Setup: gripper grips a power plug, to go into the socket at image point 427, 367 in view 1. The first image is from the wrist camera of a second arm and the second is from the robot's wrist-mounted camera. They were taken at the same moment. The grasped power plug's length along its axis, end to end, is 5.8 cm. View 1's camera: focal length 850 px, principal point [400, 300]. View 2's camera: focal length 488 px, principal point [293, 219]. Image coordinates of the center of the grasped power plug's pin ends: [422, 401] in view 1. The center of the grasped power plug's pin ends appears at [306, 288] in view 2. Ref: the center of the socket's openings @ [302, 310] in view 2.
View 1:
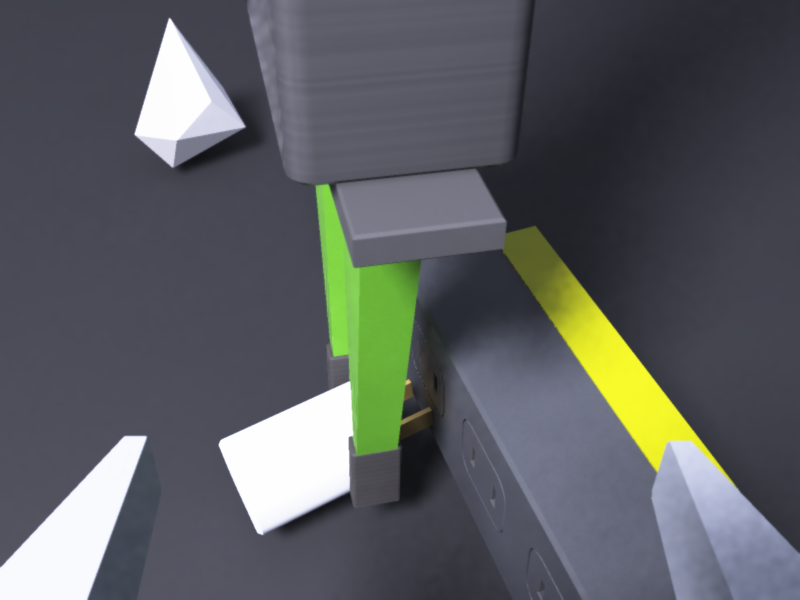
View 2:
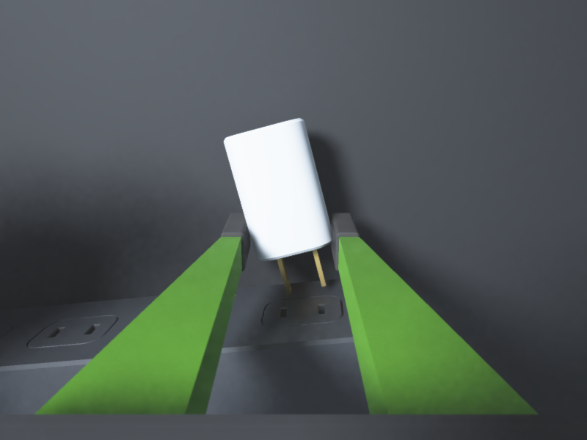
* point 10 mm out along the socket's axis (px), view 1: [393, 377]
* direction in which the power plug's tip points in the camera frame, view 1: [0.88, -0.38, 0.28]
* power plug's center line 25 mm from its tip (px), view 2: [288, 221]
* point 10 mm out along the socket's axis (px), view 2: [298, 282]
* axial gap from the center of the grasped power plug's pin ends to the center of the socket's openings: 1.3 mm
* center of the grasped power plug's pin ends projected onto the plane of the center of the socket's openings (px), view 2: [306, 291]
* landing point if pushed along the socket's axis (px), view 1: [426, 399]

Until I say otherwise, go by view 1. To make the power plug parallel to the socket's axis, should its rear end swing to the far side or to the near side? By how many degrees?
2 degrees to the far side

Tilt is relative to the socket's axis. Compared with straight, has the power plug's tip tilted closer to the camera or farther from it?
Farther from the camera.

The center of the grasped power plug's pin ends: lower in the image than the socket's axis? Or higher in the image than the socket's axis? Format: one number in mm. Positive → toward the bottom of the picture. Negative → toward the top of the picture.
8.9

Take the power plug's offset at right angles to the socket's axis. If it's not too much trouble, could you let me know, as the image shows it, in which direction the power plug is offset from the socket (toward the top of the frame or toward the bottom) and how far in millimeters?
Toward the bottom of the frame, 8.9 mm

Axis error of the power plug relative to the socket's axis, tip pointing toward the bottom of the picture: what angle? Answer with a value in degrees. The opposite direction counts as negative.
-9

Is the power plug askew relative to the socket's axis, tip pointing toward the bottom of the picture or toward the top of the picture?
up

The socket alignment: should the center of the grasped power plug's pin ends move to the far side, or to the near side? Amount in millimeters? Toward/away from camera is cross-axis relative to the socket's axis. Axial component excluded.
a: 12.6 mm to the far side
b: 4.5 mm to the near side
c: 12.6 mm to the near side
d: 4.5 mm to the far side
c

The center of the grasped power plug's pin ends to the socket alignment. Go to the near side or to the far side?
near side

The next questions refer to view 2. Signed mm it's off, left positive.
-2.3 mm
